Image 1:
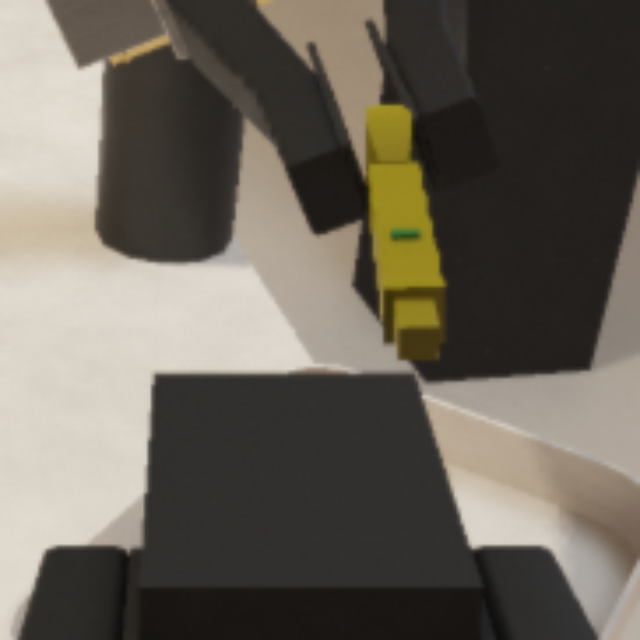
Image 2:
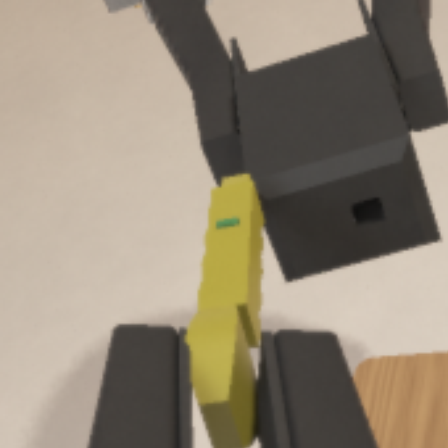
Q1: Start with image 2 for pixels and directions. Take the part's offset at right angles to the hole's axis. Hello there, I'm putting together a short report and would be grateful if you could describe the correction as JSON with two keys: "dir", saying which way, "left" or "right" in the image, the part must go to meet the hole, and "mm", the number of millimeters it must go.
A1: {"dir": "right", "mm": 18.0}
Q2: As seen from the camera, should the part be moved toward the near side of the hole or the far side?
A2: far
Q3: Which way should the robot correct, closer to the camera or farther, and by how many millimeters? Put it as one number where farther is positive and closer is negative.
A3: +8.9 mm
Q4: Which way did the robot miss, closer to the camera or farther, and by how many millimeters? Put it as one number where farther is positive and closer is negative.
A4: -8.9 mm
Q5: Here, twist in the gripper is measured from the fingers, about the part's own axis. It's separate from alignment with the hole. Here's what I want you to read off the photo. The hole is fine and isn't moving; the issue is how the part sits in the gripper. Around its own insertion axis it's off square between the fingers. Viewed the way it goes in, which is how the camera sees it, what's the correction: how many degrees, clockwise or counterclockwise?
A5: 18 degrees clockwise
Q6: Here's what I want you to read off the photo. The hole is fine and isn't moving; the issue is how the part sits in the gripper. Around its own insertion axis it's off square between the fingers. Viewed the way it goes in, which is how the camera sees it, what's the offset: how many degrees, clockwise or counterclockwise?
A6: 18 degrees counterclockwise
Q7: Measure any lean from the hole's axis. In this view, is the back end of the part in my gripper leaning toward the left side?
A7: Yes
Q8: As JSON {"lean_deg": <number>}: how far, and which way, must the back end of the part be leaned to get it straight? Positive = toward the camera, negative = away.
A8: {"lean_deg": -7}
